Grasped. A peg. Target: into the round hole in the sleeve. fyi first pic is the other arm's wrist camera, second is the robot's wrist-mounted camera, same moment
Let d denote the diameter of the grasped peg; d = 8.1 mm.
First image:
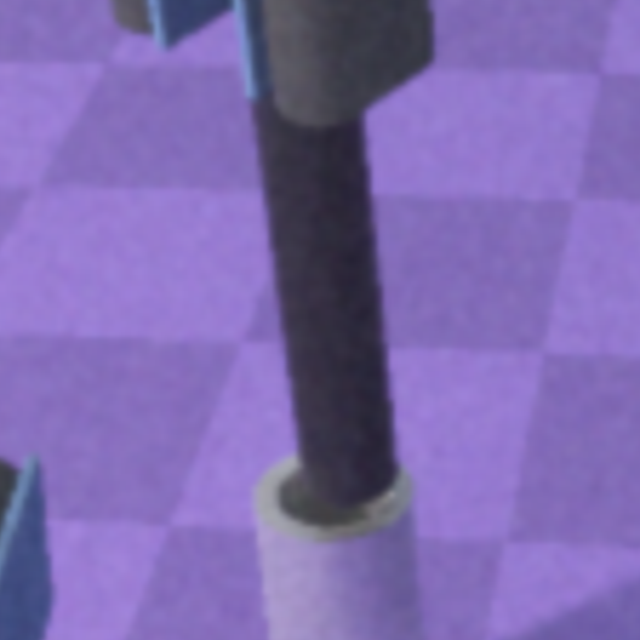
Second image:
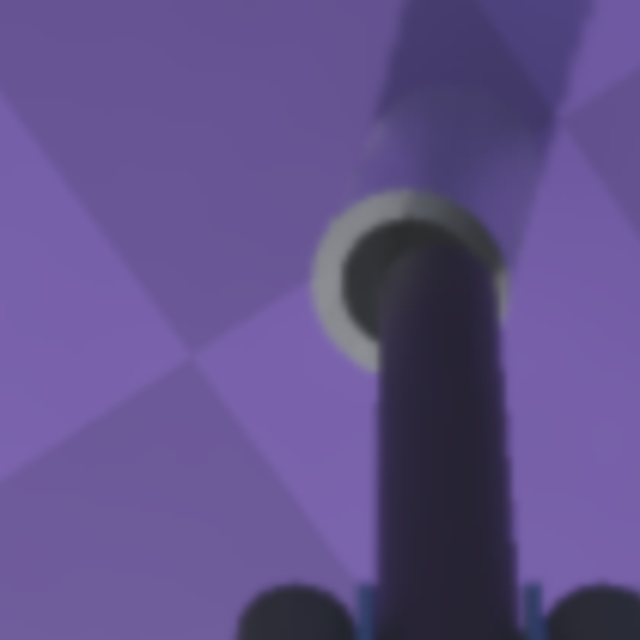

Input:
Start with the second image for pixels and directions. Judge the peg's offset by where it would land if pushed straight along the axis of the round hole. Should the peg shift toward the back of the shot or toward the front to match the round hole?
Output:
Toward the back
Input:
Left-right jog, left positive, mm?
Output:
2.0 mm
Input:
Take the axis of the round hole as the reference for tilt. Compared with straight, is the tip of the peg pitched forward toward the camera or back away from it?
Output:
The tip is pitched forward toward the camera.
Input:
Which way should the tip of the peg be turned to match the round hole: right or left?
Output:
Right
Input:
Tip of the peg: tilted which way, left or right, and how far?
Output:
8° to the left
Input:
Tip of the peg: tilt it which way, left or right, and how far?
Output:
8° to the right
